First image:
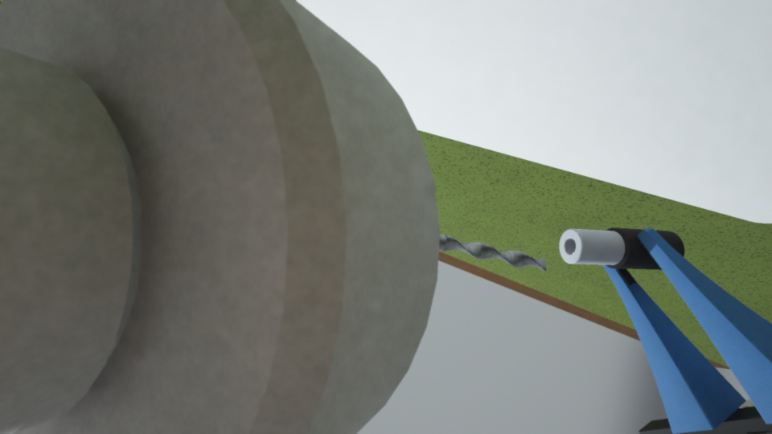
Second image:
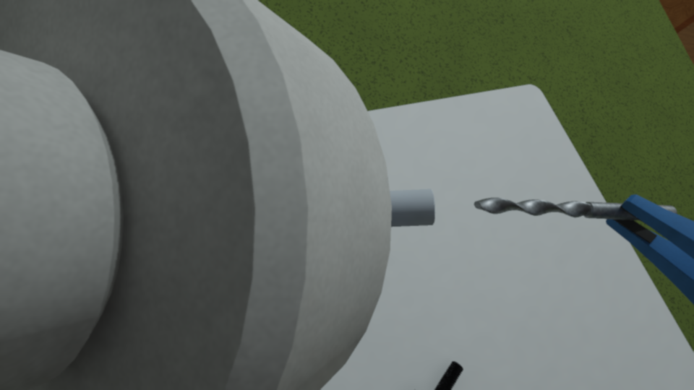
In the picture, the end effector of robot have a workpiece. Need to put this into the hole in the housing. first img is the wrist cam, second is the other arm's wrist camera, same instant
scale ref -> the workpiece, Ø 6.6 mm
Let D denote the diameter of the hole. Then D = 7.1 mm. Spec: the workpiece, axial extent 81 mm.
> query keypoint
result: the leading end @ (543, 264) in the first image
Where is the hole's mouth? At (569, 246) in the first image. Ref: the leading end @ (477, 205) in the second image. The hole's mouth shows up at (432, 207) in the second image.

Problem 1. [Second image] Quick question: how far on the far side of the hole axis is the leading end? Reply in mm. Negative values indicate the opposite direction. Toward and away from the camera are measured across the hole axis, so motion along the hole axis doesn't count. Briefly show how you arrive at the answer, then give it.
The second image: leading end at (477, 205), hole at (432, 207)
The first image: leading end at (543, 264), hole at (569, 246)
Let g be the gap along the axis, d the offset away from the second image's camera, and s the offset downward in the second image
s ≈ 0.0 mm
In the second image it looks 17.1 mm out along the axis: 0.99 g - 0.17 d = 17.1
In the first image it looks 8.2 mm across the axis (down is positive): -0.87 d - 0.49 s = 8.2
Solving: g = 15.7 mm, d = -9.4 mm
=> -9.4

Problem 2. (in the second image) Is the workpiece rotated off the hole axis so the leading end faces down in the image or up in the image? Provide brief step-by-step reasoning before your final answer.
Leading end at (477, 205)
50 mm back along its center line: (598, 210)
If it were straight, that would be at (610, 199)
The difference has a component of 10.9 px down in the image
At about 2.57 px/mm, that's 10.9 / 2.57 = 4.2 mm
Its rear end leans asin(4.2 / 50) = 5° that way, so its leading end points up in the image
=> Up

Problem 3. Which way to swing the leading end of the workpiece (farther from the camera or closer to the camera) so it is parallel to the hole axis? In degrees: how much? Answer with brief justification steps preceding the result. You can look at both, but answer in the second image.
Leading end at (477, 205)
50 mm back along its center line: (598, 210)
If it were straight, that would be at (610, 199)
The difference has a component of 11.4 px farther from the camera
At about 1.63 px/mm, that's 11.4 / 1.63 = 7.0 mm
Its rear end leans asin(7.0 / 50) = 8° that way, so its leading end points closer to the camera
=> Farther, 8°
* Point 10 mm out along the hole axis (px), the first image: (549, 245)
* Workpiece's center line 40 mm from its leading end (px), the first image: (455, 245)
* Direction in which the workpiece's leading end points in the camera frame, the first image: [0.95, 0.22, 0.23]
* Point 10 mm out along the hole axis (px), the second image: (456, 206)
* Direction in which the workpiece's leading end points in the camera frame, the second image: [-1.00, -0.05, -0.09]
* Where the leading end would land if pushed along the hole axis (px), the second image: (436, 206)
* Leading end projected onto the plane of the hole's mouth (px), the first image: (576, 265)

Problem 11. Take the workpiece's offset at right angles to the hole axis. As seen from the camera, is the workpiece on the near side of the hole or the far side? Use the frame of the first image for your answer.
near

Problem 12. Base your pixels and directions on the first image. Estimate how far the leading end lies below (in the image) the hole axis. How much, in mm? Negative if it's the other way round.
+8.3

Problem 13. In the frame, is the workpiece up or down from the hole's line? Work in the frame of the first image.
It's down from the line in the frame.
